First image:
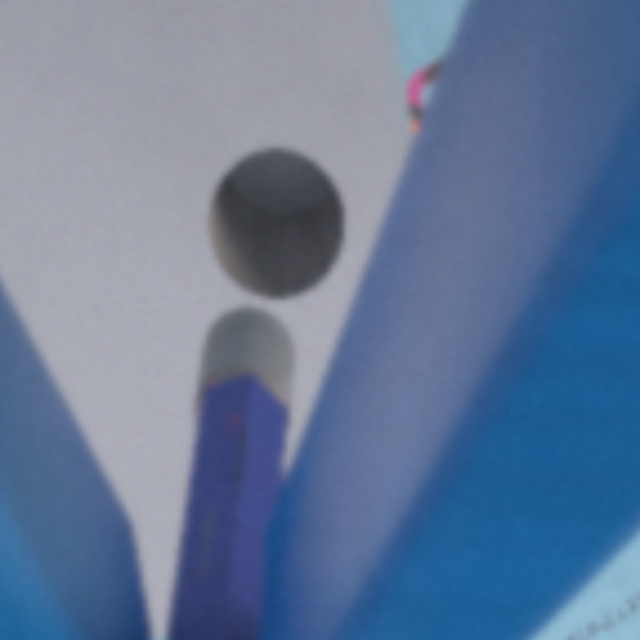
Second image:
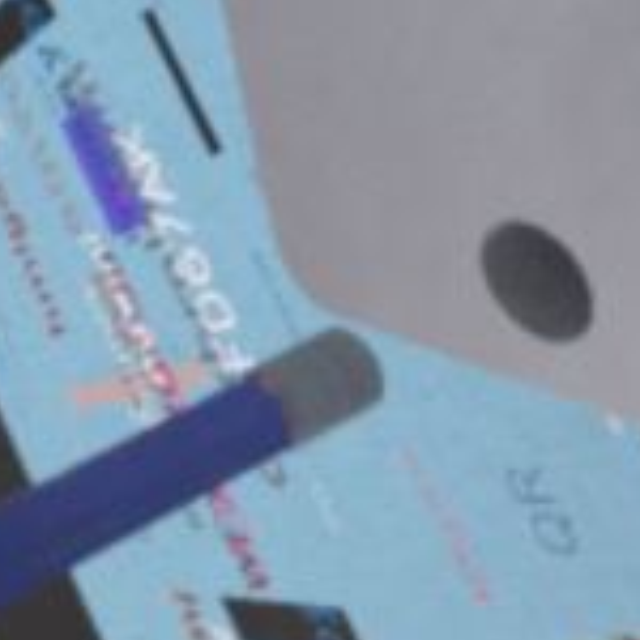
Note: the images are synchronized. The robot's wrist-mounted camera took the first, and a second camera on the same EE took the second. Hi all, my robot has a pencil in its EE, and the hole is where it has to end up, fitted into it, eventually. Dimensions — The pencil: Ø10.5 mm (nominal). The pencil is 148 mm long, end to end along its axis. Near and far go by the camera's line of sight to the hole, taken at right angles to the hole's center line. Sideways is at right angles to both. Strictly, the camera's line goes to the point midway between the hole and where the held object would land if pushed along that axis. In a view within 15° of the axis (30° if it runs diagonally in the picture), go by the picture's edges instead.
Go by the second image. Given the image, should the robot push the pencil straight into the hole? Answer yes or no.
Yes. It's lined up and straight, so slide it straight in.
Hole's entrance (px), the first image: (276, 226)
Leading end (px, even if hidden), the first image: (249, 351)
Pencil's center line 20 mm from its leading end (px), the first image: (238, 445)
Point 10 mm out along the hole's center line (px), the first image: (273, 263)
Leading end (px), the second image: (357, 363)
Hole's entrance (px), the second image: (534, 281)
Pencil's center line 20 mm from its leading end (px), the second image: (229, 431)
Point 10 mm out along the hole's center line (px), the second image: (480, 311)
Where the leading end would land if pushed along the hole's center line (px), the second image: (533, 268)
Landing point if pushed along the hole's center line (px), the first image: (262, 230)
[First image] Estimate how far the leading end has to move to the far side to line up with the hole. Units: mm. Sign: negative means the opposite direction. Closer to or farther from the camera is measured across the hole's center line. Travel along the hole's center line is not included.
-1
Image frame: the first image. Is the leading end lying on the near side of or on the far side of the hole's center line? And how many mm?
1 mm to the far side
